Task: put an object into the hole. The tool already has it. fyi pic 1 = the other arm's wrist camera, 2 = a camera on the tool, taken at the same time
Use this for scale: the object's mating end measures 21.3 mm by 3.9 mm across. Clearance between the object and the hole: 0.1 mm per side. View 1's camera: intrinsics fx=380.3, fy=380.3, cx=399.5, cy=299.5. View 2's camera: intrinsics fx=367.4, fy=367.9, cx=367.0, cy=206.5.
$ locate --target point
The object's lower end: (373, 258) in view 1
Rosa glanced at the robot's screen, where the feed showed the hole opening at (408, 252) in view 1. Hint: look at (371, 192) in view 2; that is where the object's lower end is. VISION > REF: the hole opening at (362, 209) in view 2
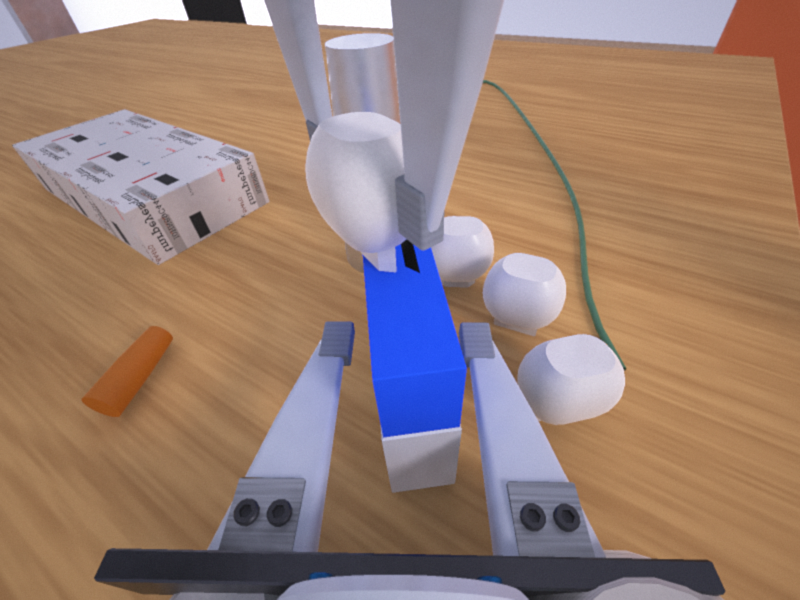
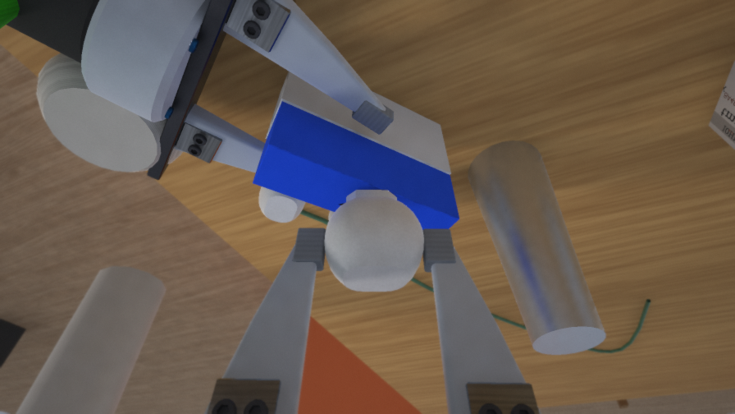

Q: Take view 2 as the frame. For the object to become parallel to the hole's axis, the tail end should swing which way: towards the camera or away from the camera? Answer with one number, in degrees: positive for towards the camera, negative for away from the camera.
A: 2.2
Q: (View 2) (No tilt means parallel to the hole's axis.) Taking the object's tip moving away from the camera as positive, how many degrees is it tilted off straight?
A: -2.2°
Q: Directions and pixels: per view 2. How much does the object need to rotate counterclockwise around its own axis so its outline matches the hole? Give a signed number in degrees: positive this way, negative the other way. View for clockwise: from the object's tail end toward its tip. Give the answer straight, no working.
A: -25.7
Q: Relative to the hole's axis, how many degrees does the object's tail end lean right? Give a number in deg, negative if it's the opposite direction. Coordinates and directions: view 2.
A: 1.7
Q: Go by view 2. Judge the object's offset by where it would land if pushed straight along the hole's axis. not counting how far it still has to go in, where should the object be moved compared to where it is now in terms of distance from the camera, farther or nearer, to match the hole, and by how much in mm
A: farther, 11.0 mm
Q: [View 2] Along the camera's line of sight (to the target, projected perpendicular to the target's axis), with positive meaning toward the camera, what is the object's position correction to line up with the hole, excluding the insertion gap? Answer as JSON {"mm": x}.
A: {"mm": -11.0}
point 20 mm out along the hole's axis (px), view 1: (406, 197)
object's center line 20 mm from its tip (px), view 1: (367, 201)
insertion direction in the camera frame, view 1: [0.05, 0.71, 0.70]
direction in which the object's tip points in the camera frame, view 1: [0.04, 0.74, 0.67]
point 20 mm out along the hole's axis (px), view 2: (361, 246)
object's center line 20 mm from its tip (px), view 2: (373, 231)
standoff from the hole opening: 0.5 mm
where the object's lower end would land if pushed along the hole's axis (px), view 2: (371, 192)
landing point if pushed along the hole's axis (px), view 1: (374, 259)
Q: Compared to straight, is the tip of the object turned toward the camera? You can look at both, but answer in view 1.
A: Yes
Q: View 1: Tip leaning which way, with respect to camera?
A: Toward the camera.
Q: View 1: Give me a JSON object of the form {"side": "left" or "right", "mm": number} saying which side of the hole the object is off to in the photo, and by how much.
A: {"side": "left", "mm": 11.4}
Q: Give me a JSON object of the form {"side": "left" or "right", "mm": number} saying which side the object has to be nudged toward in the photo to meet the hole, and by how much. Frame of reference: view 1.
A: {"side": "right", "mm": 11.4}
